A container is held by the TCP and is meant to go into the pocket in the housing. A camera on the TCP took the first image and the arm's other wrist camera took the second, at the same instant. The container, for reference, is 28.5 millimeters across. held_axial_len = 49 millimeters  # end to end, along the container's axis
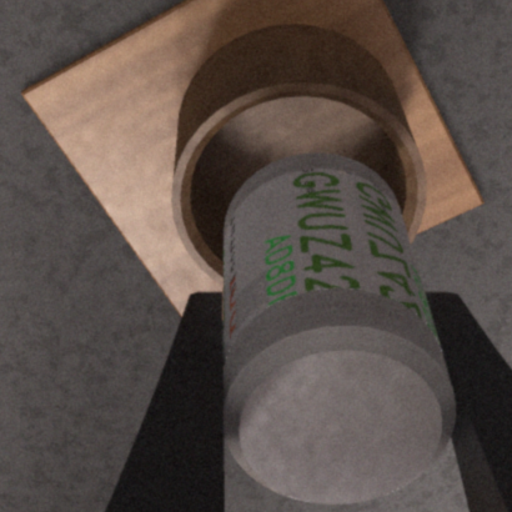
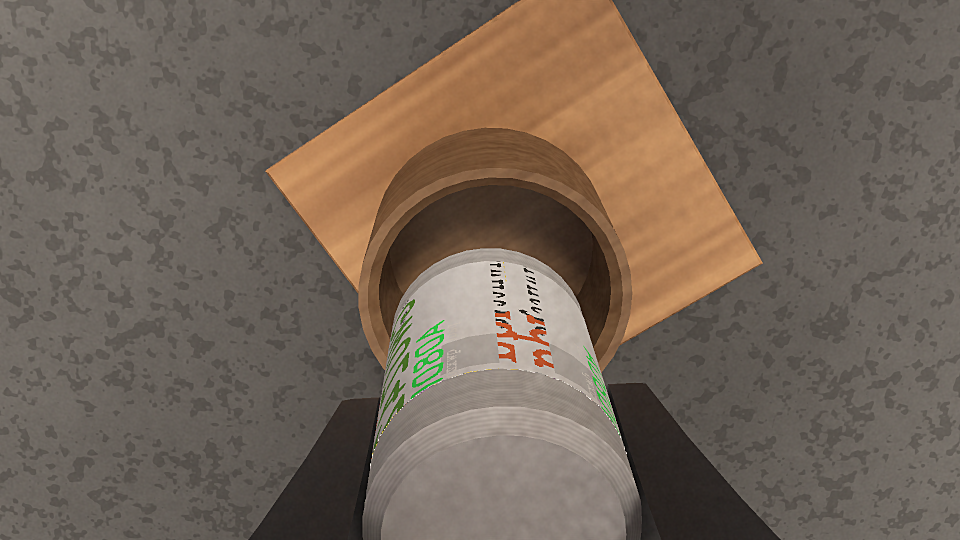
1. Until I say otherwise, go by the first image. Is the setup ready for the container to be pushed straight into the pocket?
Yes. It's lined up and straight, so slide it straight in.
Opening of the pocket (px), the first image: [298, 201]
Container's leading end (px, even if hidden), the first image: [312, 226]
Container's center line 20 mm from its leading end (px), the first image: [321, 296]
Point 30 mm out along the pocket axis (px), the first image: [312, 301]
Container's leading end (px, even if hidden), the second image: [488, 333]
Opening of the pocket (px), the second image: [495, 300]
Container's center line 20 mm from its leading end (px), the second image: [493, 399]
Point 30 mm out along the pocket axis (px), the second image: [503, 392]
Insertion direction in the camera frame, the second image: [-0.02, -0.36, 0.93]
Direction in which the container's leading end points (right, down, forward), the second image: [-0.02, -0.36, 0.93]
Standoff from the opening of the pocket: 9.9 mm
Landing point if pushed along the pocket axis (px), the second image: [486, 306]
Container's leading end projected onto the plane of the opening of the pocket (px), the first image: [307, 196]
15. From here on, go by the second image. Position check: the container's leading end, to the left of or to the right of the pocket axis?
Left
